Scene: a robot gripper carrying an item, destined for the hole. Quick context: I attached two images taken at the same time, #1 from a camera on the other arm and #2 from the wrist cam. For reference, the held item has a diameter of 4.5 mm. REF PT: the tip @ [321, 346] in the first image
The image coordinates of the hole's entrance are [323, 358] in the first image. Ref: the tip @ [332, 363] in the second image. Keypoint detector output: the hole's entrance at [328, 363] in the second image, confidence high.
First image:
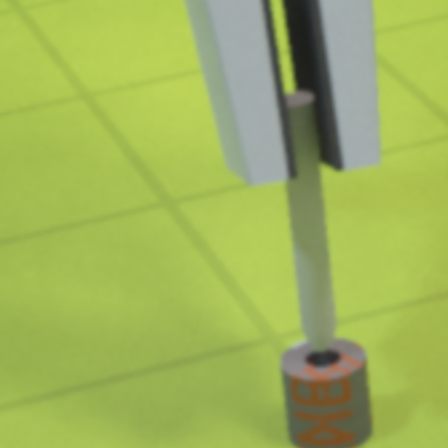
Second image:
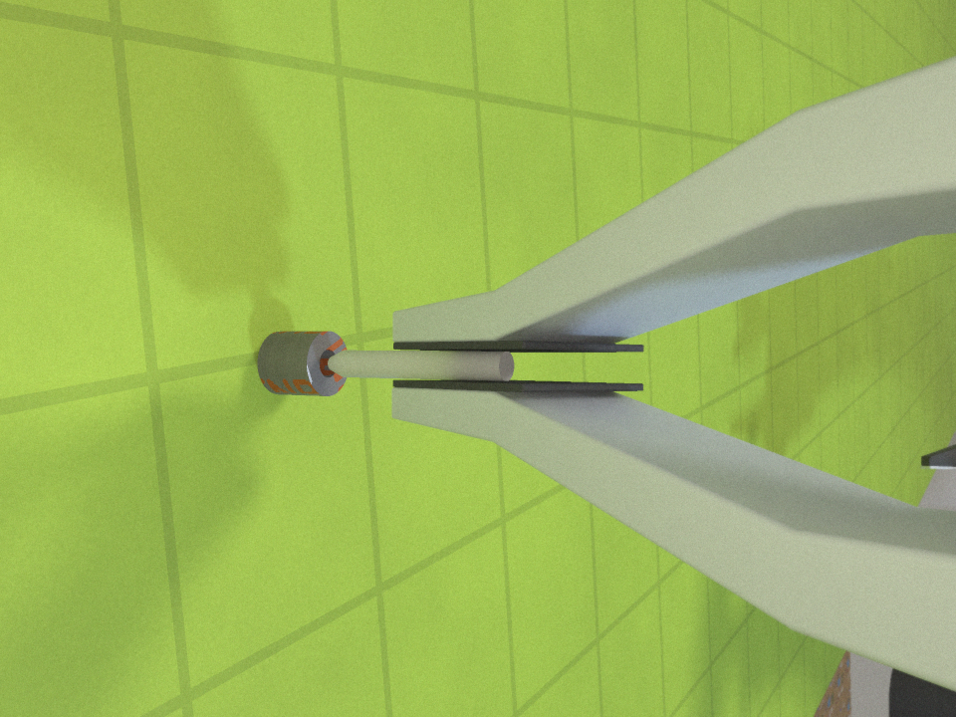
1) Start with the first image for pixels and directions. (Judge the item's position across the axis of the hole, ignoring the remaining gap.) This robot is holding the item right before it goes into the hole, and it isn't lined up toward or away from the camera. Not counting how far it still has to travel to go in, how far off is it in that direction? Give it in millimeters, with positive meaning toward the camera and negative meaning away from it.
-0.6 mm
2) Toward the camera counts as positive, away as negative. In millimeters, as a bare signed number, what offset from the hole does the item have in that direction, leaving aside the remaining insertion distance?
-0.6
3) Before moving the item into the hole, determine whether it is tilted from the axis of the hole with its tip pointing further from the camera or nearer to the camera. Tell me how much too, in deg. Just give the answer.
Nearer, 1°
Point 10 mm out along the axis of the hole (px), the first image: [315, 287]
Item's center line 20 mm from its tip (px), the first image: [305, 202]
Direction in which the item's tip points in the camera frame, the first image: [0.10, 0.89, 0.45]
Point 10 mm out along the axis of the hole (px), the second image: [376, 364]
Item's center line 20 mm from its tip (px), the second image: [431, 365]
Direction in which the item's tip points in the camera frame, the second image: [-0.85, -0.01, 0.53]
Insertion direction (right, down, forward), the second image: [-0.86, -0.01, 0.52]
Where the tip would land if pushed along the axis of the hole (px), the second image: [326, 363]
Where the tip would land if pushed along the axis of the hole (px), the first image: [322, 356]
